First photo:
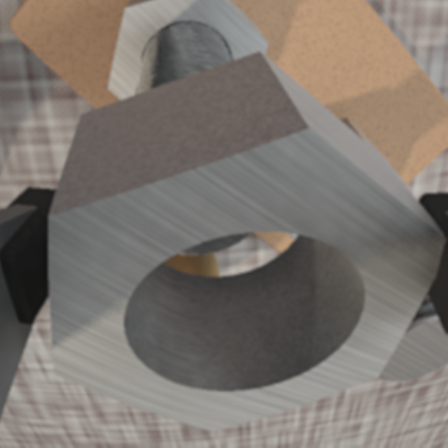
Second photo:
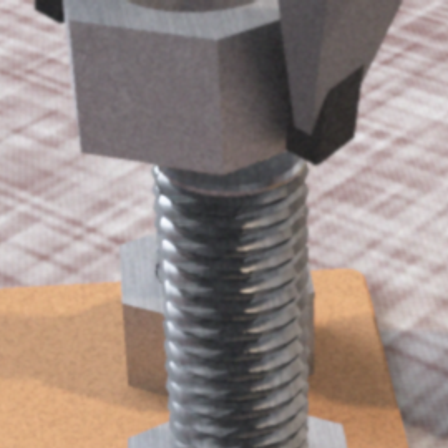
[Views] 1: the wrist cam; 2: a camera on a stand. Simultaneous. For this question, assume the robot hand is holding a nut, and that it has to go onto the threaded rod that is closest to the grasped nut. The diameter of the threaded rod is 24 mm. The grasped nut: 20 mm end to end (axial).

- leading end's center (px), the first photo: (221, 209)
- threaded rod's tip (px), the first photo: (195, 197)
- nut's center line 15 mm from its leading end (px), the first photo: (239, 288)
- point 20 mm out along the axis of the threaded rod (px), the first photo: (204, 293)
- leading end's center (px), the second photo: (203, 110)
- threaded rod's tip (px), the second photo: (231, 150)
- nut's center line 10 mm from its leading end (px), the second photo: (200, 48)
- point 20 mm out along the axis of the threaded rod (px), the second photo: (228, 29)
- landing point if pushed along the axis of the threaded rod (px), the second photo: (205, 150)
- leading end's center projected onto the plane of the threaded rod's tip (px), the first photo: (217, 183)

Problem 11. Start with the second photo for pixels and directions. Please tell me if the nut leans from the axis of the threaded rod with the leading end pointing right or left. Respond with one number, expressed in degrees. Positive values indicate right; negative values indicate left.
+1

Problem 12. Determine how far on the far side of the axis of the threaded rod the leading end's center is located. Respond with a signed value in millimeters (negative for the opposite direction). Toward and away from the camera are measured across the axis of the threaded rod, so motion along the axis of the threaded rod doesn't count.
0

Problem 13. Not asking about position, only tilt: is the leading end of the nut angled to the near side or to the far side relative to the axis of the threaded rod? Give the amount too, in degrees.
2 degrees to the near side

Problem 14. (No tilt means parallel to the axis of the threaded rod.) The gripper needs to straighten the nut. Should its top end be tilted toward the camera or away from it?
toward

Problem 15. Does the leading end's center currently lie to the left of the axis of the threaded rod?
yes

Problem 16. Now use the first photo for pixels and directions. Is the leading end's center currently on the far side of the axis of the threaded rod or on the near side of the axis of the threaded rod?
near side
